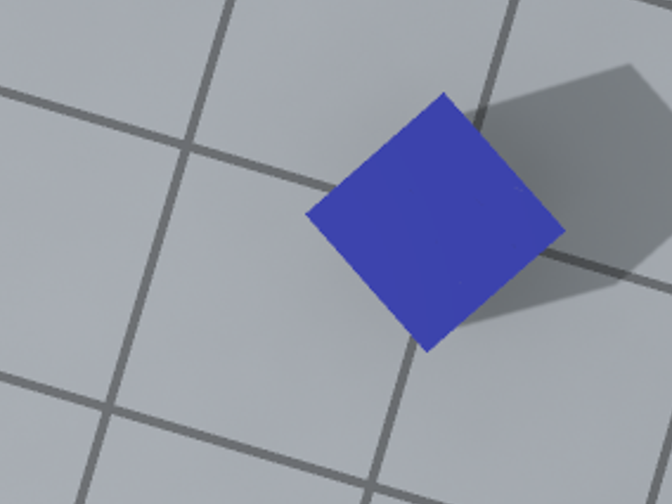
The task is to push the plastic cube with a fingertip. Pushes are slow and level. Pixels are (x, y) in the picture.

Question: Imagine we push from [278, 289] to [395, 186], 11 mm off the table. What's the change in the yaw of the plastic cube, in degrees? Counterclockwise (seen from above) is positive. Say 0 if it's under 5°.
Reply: -30
